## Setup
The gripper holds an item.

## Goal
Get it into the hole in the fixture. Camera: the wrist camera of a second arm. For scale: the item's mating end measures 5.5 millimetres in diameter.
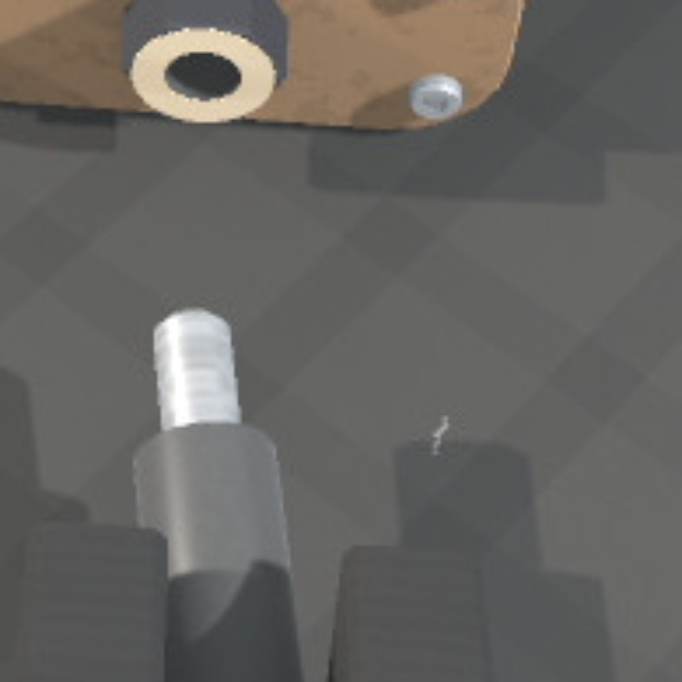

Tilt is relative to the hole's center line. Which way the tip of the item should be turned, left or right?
It should be turned to the right.
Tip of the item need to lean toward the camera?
No
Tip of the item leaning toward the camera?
Yes
